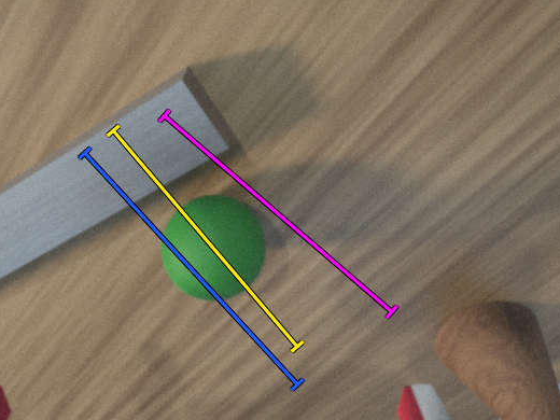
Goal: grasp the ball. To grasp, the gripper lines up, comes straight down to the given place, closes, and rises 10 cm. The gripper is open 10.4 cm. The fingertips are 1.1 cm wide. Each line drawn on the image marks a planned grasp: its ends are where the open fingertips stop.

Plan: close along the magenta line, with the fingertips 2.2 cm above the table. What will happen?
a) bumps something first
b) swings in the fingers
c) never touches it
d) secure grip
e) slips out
c
